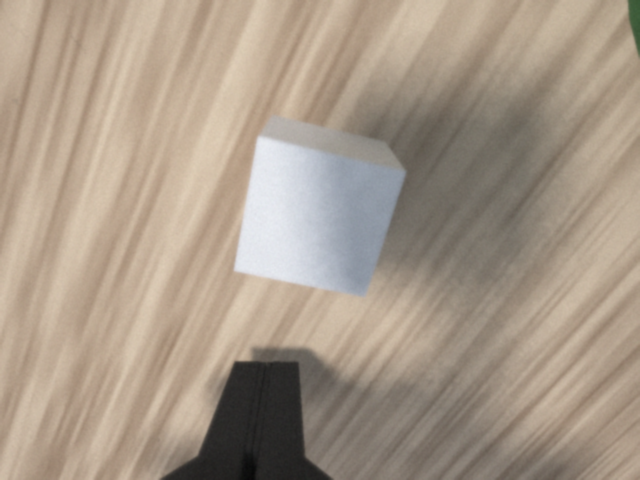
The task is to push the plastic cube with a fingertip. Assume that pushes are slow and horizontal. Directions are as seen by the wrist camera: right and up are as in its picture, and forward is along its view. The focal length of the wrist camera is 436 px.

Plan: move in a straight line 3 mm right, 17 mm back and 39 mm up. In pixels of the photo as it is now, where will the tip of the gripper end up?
(270, 223)

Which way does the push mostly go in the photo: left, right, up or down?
up

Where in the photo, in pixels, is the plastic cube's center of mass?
(316, 200)

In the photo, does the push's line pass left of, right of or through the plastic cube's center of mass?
Left of it

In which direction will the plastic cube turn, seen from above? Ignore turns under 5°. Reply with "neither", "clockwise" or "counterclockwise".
clockwise
